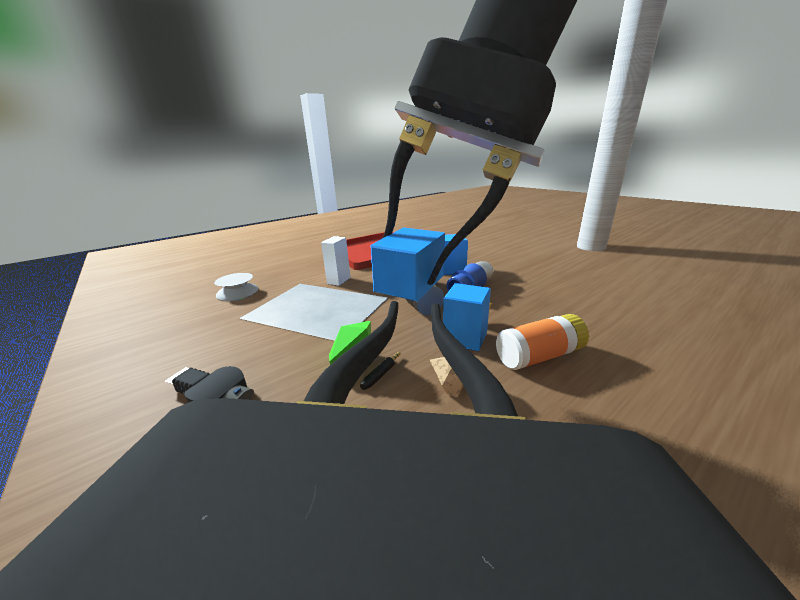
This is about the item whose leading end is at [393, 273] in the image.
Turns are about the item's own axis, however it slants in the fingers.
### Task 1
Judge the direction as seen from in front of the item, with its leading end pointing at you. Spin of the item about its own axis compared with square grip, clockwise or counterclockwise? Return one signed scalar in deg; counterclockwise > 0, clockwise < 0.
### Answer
17
